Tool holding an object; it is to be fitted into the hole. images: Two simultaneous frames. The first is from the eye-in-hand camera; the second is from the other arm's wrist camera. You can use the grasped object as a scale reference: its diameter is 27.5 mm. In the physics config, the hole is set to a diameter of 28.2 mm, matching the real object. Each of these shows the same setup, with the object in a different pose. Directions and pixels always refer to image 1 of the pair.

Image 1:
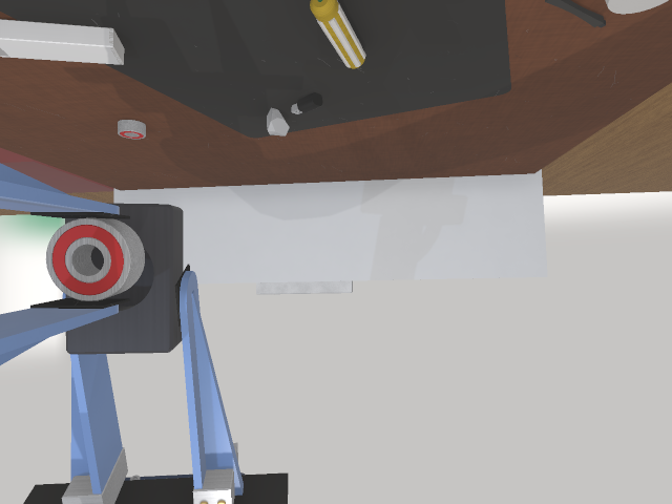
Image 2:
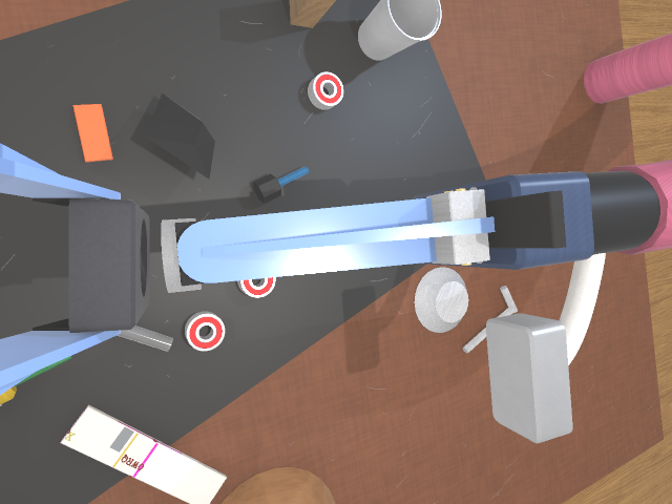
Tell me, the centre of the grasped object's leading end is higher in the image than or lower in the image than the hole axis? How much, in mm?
higher, 6 mm
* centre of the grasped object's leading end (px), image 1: (105, 256)
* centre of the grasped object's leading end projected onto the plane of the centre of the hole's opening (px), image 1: (113, 256)

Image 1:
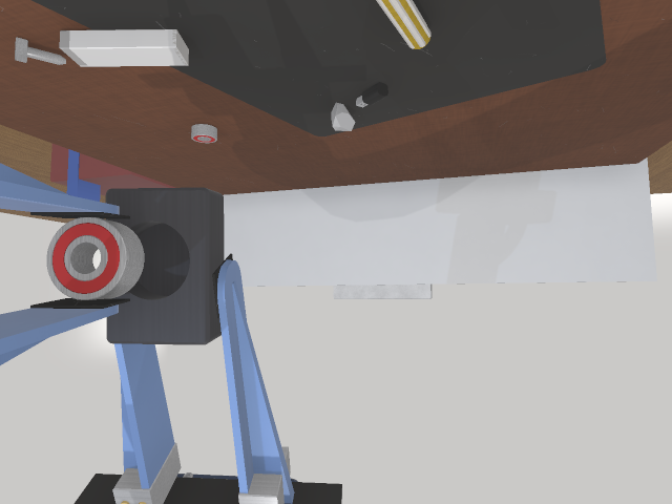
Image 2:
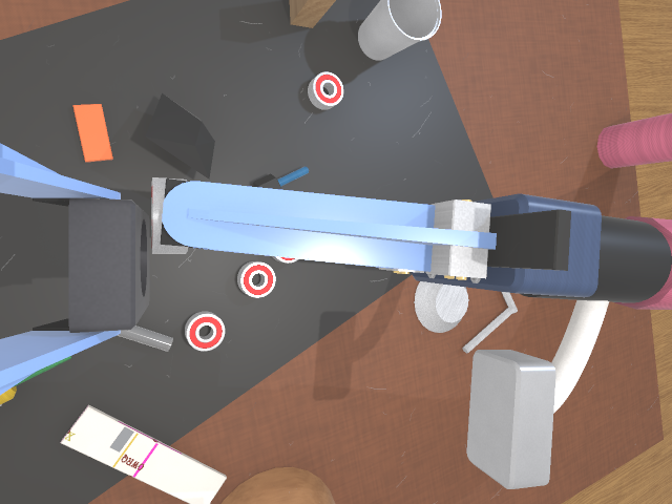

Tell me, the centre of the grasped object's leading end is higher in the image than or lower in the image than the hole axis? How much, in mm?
higher, 1 mm

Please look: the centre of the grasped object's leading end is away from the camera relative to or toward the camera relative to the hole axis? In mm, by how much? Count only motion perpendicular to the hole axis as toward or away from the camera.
away, 15 mm
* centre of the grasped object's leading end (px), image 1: (106, 259)
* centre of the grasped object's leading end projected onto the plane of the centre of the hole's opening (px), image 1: (111, 259)

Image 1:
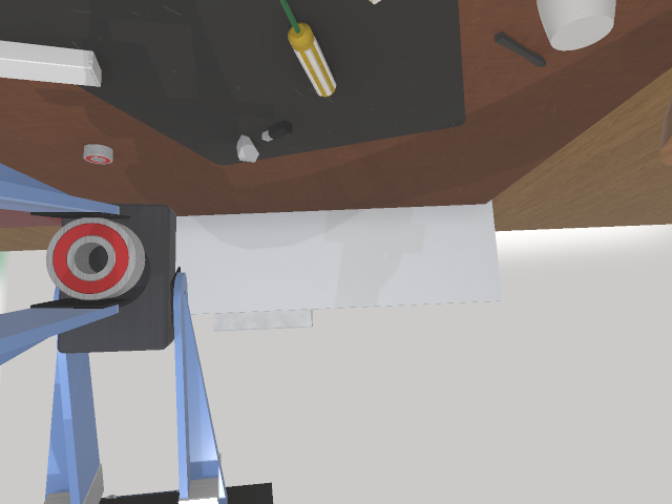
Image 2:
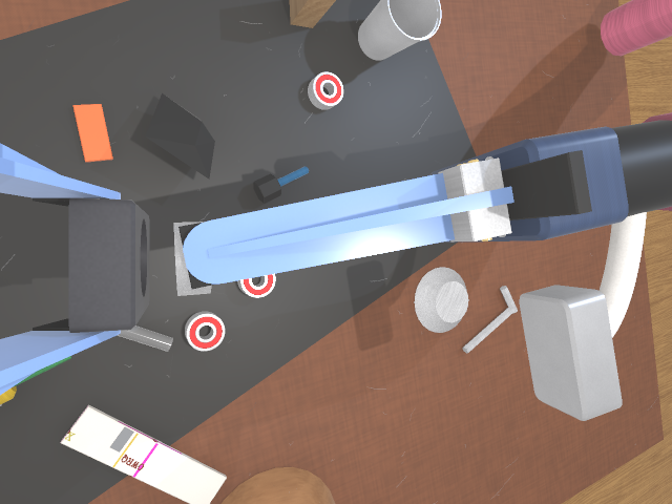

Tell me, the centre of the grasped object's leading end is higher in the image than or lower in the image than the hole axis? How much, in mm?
higher, 4 mm

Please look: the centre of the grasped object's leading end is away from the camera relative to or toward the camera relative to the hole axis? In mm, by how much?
0 mm
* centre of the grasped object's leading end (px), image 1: (104, 259)
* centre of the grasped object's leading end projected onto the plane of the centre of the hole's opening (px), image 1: (113, 260)

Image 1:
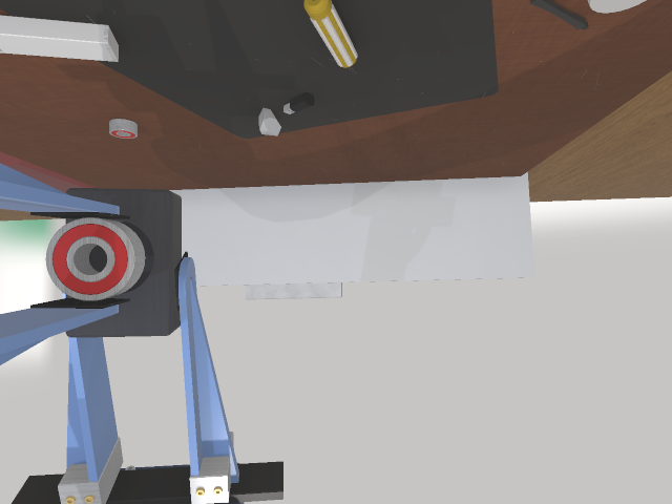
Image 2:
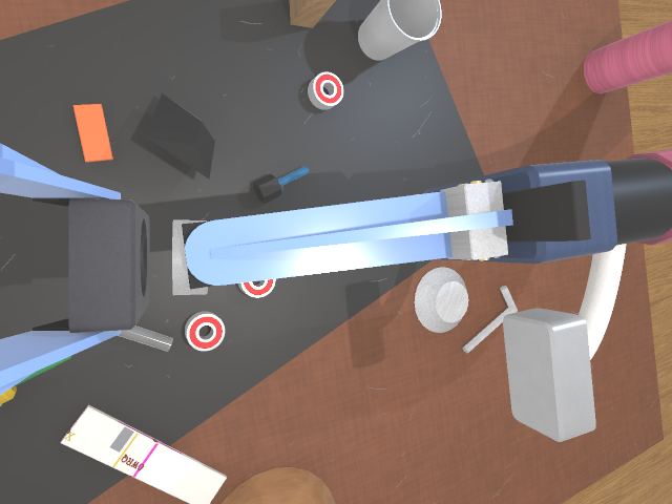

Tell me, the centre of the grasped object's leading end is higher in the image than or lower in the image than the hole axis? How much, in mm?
0 mm

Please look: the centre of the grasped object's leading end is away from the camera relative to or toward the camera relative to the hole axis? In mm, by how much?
0 mm
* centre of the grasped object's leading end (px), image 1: (104, 258)
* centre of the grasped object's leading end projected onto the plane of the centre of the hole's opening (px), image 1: (114, 257)

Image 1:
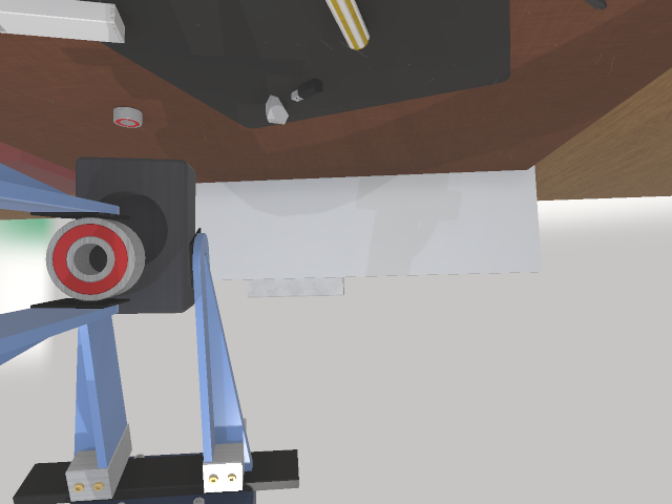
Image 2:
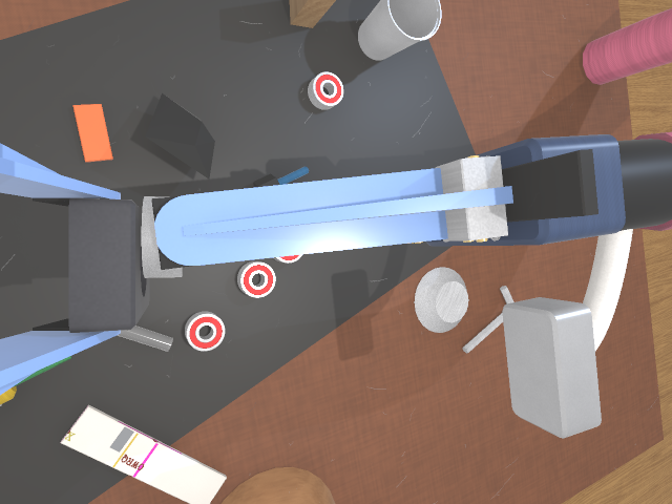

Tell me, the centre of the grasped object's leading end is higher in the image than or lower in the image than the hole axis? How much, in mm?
lower, 10 mm

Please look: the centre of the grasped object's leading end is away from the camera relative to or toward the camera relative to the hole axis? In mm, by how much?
away, 7 mm
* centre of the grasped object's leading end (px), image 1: (104, 258)
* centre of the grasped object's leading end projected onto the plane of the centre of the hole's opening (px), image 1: (105, 258)
